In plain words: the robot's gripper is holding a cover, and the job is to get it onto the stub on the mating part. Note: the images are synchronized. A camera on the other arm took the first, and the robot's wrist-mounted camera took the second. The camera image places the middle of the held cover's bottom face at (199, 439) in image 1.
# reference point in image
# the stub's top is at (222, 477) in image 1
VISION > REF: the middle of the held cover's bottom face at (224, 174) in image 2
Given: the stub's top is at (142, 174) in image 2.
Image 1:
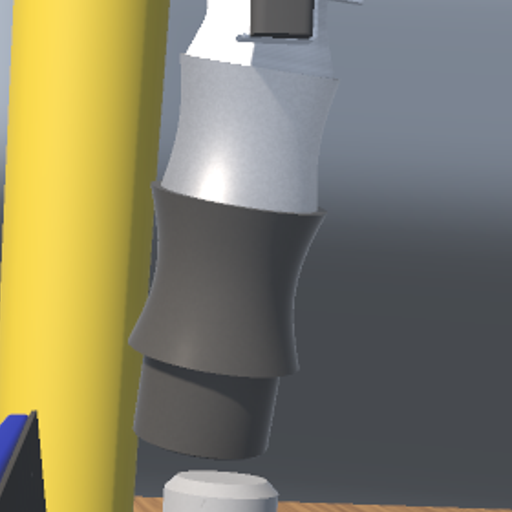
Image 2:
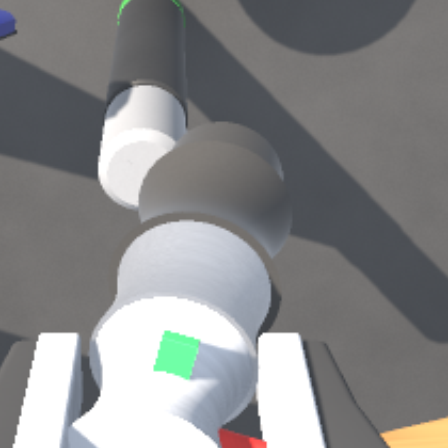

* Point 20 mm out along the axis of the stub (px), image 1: (231, 357)
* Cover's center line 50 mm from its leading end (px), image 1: (246, 153)
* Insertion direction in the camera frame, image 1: [-0.07, 0.99, 0.14]
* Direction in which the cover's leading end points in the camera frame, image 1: [-0.16, 0.94, 0.30]
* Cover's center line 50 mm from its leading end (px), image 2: (187, 312)
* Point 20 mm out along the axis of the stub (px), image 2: (140, 215)
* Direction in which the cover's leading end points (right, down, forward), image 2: [0.17, -0.44, 0.88]
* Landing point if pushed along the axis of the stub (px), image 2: (223, 165)
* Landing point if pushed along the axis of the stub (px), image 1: (198, 463)
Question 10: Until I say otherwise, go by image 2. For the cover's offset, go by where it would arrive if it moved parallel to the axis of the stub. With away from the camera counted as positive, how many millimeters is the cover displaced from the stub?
-1.4 mm
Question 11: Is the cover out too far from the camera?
No
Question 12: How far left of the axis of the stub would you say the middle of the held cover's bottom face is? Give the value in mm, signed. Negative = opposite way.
-17.0
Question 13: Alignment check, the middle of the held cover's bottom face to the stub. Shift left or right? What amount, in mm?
Left, 17.0 mm
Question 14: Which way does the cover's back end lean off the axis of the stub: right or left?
Left
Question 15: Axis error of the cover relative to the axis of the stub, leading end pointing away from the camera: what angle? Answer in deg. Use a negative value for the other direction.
-3.5
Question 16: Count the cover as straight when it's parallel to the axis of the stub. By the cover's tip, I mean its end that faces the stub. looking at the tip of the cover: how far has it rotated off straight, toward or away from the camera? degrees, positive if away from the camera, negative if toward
-3.5°
